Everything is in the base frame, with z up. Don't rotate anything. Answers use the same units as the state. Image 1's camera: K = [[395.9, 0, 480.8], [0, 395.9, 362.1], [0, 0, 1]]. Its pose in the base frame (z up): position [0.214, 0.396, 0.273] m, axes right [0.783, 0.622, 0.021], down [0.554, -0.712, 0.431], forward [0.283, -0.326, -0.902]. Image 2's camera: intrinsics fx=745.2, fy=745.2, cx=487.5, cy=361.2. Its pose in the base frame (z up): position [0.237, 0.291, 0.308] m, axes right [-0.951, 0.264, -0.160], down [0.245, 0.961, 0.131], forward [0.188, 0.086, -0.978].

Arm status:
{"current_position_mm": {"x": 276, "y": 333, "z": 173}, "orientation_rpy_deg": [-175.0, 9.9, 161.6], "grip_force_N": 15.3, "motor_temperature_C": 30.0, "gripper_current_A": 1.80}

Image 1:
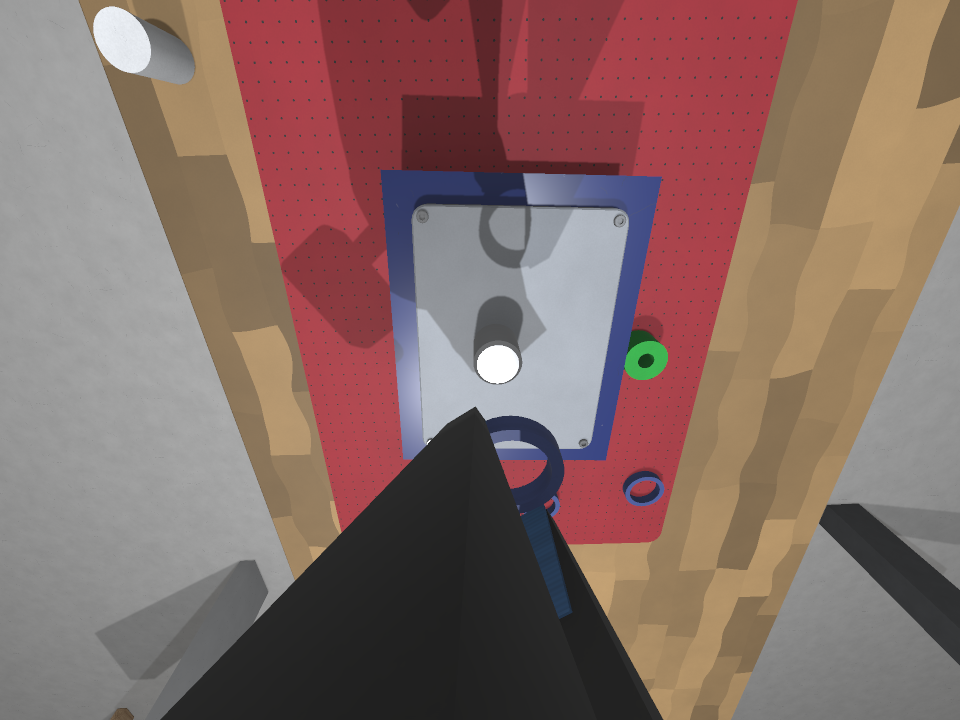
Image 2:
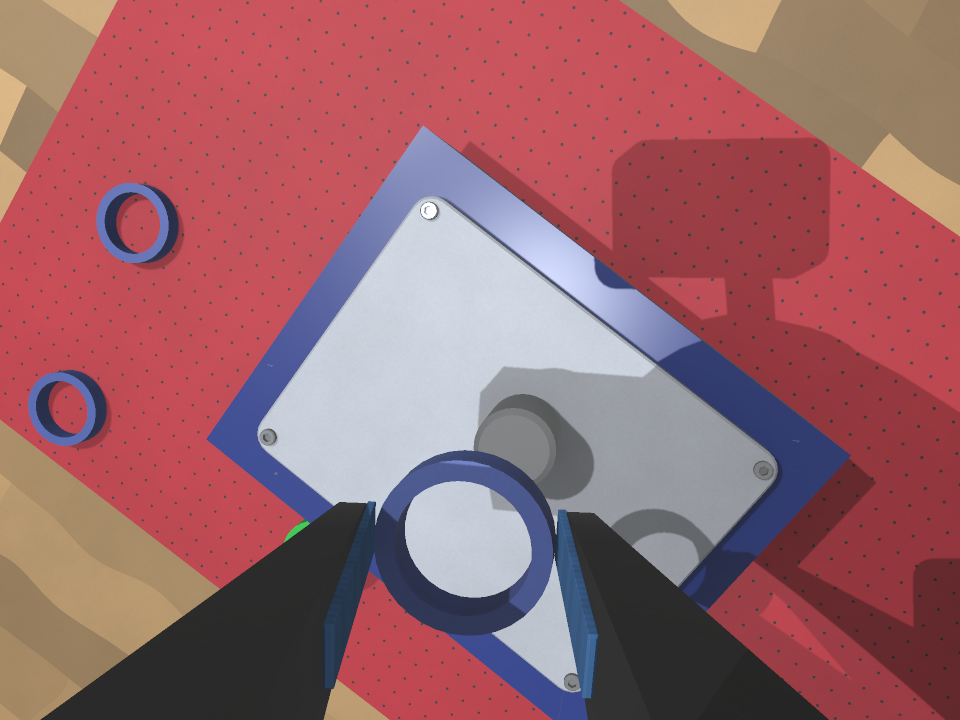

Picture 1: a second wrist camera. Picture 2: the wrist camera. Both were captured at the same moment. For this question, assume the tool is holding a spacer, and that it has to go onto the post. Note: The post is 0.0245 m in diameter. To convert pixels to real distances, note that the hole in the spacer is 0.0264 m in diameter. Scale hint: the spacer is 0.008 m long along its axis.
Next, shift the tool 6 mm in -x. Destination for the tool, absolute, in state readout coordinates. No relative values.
{"x": 270, "y": 333, "z": 173}
